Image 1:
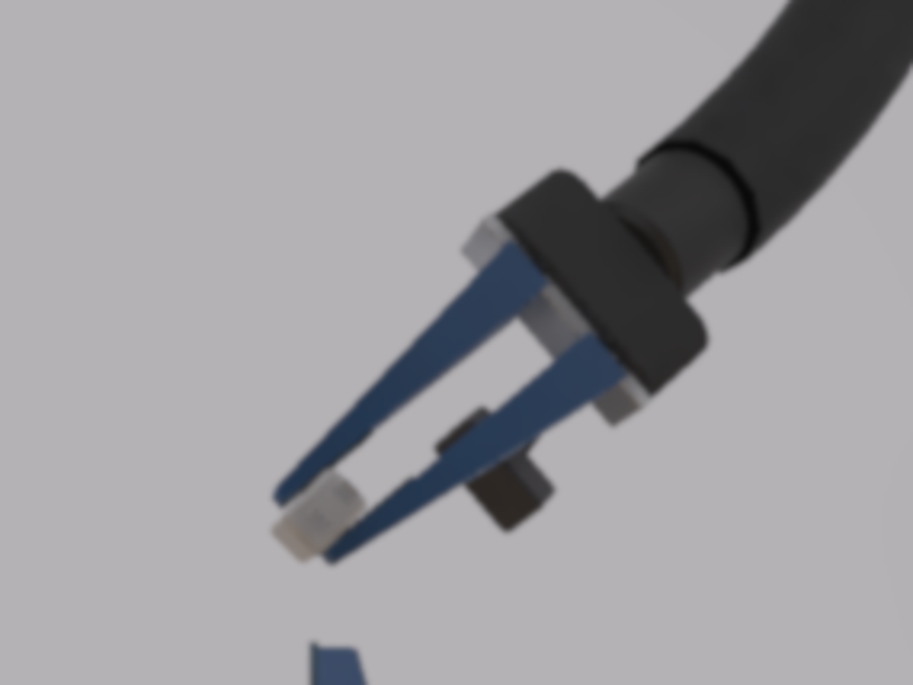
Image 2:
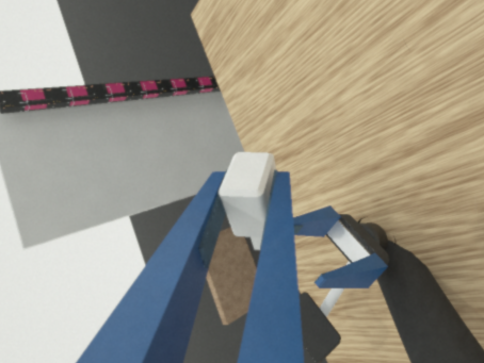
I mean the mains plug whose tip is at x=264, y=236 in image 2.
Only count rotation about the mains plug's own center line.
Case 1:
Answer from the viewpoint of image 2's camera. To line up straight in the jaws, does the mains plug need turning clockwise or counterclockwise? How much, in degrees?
Counterclockwise, 5.2°
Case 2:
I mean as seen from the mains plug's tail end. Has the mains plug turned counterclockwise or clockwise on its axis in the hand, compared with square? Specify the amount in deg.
Clockwise, 5.2°
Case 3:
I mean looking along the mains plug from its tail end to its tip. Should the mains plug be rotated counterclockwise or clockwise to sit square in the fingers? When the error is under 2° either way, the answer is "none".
Counterclockwise
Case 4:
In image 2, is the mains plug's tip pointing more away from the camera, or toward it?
Away
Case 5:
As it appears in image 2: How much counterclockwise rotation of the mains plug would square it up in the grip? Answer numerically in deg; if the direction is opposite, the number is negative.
5.2
